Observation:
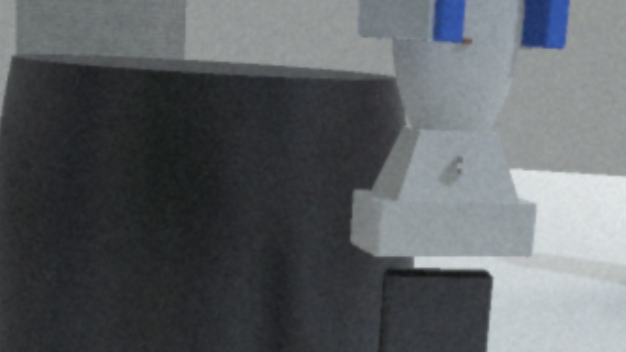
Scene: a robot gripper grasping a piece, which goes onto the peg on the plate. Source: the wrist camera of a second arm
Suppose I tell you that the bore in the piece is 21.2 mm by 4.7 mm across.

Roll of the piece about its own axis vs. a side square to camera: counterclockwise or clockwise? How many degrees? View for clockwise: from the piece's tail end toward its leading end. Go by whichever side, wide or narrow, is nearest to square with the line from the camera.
Counterclockwise, 23°
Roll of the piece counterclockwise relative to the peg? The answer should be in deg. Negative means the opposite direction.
6
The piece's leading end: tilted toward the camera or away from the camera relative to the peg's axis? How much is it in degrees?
0°
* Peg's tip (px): (439, 269)
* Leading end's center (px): (440, 249)
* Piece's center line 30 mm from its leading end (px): (453, 86)
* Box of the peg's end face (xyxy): [390, 267, 486, 271]
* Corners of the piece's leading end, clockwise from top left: (348, 242), (501, 243), (534, 257), (374, 256)
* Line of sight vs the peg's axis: 80°
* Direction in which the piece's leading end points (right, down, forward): [-0.06, 0.97, 0.24]
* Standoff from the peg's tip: 3.7 mm
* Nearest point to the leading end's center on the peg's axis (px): (440, 249)
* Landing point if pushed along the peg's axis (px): (439, 269)
